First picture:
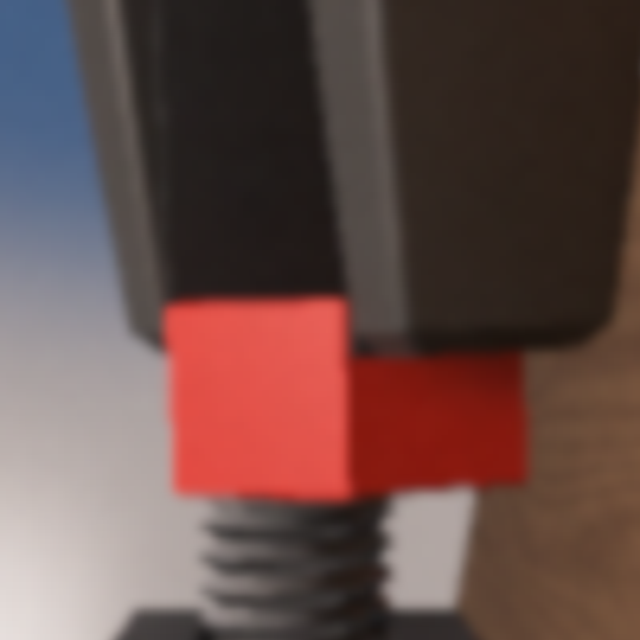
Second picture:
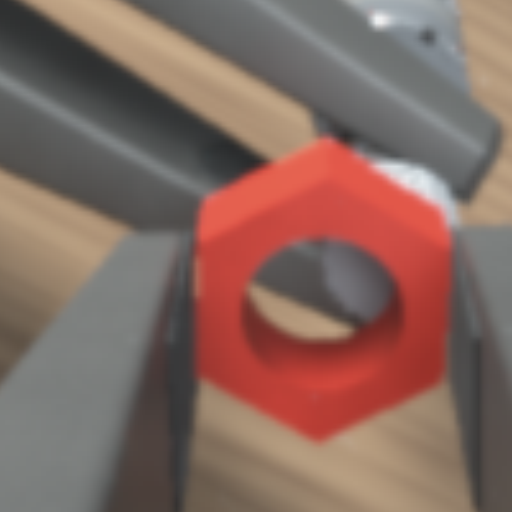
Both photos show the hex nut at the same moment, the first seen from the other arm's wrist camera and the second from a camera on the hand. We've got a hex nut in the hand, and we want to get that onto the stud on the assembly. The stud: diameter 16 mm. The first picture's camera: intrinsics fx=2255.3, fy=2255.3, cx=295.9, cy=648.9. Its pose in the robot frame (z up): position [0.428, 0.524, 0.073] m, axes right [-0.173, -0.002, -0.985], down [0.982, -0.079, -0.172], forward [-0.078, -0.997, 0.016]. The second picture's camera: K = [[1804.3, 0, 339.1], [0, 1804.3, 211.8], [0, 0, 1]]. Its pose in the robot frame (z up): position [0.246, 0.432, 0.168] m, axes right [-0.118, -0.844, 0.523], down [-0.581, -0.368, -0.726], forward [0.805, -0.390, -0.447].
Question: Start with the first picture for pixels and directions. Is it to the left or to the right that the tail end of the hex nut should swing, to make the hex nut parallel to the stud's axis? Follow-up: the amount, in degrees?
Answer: right, 2 degrees
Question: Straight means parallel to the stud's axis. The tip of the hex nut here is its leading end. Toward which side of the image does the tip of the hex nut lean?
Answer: Right
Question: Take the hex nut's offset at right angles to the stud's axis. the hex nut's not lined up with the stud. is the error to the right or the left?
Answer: to the right
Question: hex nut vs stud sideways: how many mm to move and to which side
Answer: 4 mm, left
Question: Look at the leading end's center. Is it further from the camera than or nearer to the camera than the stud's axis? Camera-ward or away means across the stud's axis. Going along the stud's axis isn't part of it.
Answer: nearer
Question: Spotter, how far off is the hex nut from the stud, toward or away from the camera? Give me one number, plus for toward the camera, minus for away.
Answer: +6 mm
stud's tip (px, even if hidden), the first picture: [297, 483]
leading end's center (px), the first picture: [352, 481]
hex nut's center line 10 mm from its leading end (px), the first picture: [348, 348]
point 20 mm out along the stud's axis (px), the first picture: [299, 224]
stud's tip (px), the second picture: [389, 260]
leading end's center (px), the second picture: [321, 267]
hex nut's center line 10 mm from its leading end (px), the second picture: [322, 301]
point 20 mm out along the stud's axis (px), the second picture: [389, 334]
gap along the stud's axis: 1 mm
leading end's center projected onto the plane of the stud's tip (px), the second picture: [321, 264]
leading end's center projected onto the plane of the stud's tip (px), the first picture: [352, 493]
